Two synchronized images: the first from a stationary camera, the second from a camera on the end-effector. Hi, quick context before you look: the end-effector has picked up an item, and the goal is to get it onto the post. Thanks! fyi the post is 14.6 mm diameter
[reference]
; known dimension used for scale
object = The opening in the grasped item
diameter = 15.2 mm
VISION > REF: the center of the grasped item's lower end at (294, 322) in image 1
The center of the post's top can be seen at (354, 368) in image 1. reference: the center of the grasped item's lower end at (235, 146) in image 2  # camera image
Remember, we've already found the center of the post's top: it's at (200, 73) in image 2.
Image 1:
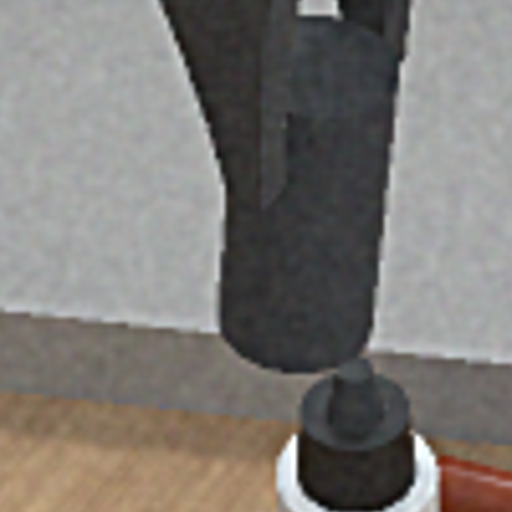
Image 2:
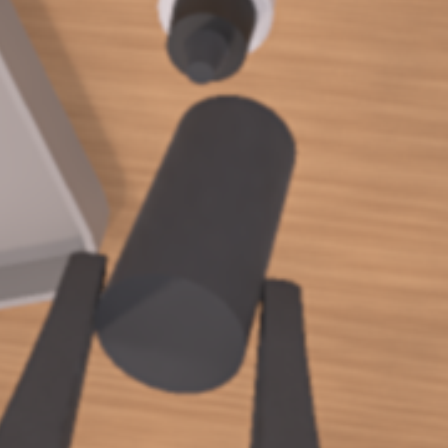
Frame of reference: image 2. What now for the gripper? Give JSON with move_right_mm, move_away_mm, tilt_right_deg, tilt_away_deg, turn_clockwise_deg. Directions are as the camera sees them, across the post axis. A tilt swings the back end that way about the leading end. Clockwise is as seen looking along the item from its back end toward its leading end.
{"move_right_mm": -7.5, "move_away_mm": -2.7, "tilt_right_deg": 6, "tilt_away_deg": 2, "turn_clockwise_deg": 0}
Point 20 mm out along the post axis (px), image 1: (351, 247)
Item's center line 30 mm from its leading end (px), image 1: (312, 124)
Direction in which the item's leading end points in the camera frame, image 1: [-0.06, 0.76, 0.65]
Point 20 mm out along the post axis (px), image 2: (180, 155)
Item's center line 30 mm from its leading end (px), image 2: (186, 286)
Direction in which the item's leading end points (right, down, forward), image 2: [0.21, -0.43, 0.88]
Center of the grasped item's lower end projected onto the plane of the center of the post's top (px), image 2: (244, 97)
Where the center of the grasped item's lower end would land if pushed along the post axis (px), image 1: (296, 395)
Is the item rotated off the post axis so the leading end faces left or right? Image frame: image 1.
Left
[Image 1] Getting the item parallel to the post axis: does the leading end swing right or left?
Right
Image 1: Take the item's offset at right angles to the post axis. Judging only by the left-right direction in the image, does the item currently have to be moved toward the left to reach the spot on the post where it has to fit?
No
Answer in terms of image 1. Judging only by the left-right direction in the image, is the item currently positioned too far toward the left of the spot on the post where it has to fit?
Yes
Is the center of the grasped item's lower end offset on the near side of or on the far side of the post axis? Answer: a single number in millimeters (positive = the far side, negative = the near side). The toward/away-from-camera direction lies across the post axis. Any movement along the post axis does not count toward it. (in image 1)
-4
